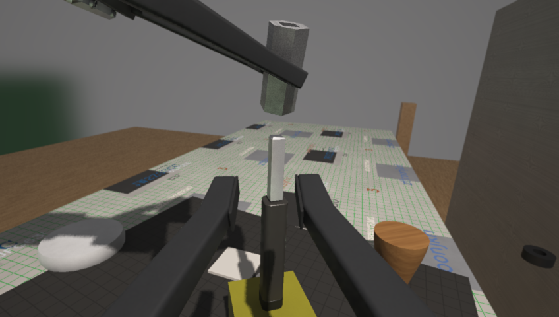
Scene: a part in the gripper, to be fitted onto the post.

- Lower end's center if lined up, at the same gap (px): (278, 107)
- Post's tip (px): (277, 135)
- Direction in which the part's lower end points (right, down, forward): [-0.13, 0.81, 0.57]
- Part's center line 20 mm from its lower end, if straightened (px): (278, 75)
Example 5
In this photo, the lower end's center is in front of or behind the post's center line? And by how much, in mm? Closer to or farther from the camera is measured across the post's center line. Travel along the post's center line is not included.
Can't tell exactly from this view: probably between 10.0 mm in front and 3.0 mm behind. I'd look again from closer, or from another side.
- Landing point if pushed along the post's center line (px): (275, 135)
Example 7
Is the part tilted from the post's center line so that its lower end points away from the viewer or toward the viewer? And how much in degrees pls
18° away
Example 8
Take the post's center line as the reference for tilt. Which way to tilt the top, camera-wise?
Away from the camera.
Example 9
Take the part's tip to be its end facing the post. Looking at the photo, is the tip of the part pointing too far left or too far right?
It's pointing too far left.
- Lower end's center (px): (276, 108)
